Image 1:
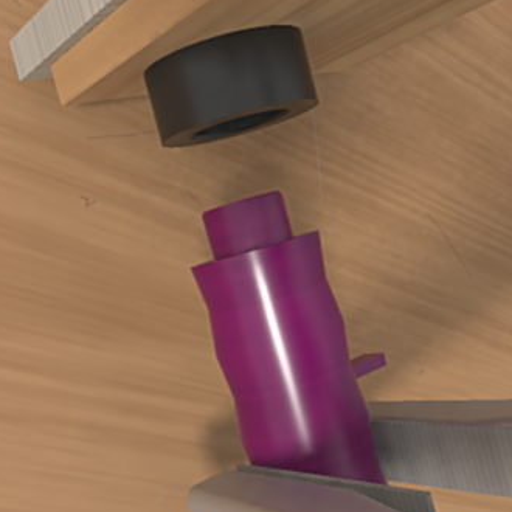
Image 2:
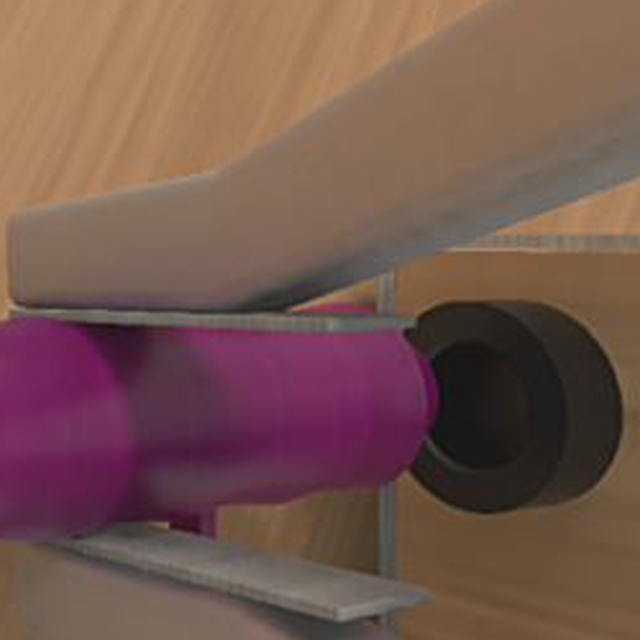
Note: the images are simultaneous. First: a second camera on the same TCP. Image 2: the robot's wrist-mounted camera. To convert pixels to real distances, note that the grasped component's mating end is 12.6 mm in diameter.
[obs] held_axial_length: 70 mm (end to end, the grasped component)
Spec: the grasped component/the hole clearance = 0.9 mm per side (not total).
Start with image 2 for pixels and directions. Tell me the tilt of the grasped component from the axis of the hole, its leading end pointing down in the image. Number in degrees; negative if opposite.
-1.3
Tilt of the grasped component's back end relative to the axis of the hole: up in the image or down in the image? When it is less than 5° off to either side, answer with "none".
none
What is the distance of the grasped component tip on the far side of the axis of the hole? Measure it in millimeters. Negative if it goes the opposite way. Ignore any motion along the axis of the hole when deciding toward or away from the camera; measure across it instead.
+1.5
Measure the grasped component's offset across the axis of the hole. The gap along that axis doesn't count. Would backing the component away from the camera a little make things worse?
Yes
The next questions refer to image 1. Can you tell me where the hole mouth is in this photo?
(240, 124)
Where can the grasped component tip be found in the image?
(240, 201)
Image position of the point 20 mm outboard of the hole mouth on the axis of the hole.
(273, 256)
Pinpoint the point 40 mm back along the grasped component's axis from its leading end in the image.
(312, 454)
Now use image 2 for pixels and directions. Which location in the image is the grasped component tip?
(391, 390)
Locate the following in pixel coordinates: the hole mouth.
(468, 406)
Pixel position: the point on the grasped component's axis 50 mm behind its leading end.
(28, 427)
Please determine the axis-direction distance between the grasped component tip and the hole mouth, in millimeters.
10.9 mm
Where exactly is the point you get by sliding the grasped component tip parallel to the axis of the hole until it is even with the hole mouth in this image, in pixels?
(454, 386)
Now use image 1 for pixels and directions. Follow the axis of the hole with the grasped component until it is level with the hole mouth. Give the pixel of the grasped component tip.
(222, 129)
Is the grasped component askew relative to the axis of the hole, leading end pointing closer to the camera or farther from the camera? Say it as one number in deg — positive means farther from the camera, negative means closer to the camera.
-0.2
